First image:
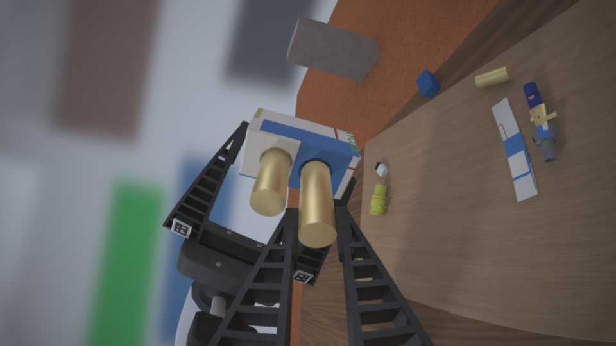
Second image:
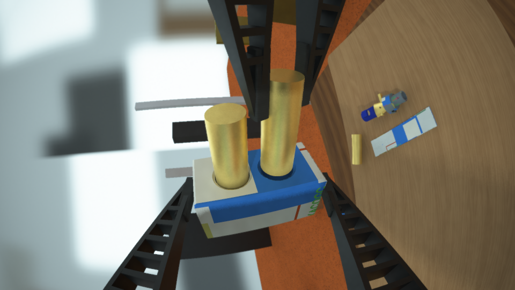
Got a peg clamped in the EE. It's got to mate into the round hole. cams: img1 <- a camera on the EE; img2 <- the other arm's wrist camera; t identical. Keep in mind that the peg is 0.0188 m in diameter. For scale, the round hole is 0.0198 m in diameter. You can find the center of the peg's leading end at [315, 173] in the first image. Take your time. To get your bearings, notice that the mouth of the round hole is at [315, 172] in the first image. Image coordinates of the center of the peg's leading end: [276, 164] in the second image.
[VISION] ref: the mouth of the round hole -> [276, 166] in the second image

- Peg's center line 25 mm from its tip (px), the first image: [316, 198]
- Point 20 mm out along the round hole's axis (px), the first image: [315, 191]
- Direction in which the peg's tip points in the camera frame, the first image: [0.01, -0.56, 0.83]
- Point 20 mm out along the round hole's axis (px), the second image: [279, 138]
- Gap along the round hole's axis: 1 mm
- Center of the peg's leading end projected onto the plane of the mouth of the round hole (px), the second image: [276, 165]
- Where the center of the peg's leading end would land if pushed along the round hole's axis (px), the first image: [315, 172]

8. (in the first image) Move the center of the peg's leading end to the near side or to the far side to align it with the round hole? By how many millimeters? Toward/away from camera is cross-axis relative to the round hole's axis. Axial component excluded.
0 mm
